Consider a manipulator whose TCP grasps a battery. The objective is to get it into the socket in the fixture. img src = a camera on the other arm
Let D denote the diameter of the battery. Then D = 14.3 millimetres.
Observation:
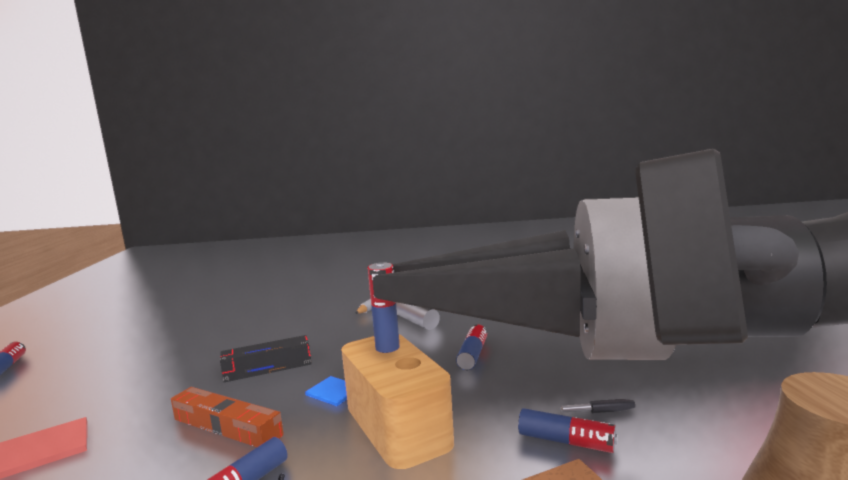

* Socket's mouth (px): (408, 363)
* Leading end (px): (387, 347)
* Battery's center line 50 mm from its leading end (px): (380, 265)
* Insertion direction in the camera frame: [0.07, 0.97, 0.23]
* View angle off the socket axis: 63°
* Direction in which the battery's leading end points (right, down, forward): [0.07, 0.97, 0.23]
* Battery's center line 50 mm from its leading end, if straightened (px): (380, 265)
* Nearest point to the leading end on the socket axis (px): (407, 351)
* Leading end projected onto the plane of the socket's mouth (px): (388, 359)

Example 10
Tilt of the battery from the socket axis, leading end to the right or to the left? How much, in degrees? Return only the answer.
0°

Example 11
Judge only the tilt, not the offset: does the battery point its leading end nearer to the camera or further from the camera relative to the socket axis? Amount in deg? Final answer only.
0°

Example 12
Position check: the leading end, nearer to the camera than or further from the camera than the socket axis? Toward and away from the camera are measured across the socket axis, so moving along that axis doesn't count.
Further

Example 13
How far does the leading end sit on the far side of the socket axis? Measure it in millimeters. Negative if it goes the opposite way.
7.8
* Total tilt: 0°
